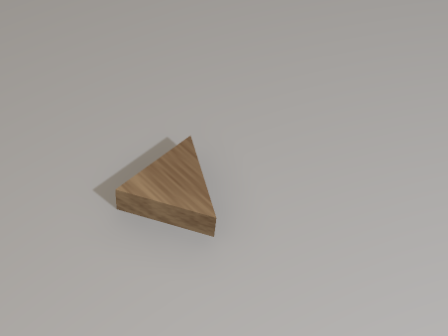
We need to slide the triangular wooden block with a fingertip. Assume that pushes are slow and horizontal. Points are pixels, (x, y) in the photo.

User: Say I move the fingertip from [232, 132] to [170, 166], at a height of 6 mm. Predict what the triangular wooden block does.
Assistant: It slides, and turns counterclockwise by about 25° (seen from above).
